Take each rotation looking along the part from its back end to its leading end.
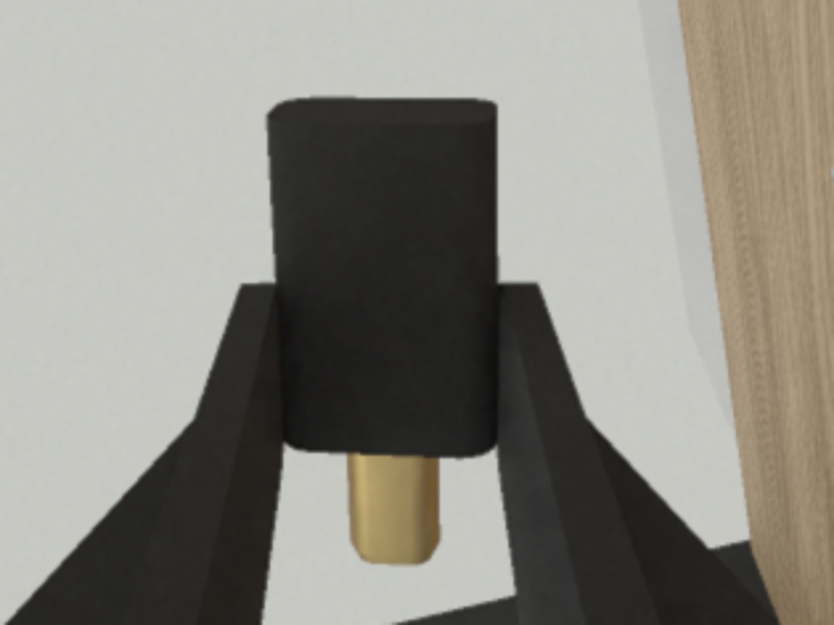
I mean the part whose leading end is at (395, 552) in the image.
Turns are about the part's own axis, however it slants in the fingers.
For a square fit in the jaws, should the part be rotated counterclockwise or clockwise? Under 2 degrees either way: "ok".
counterclockwise
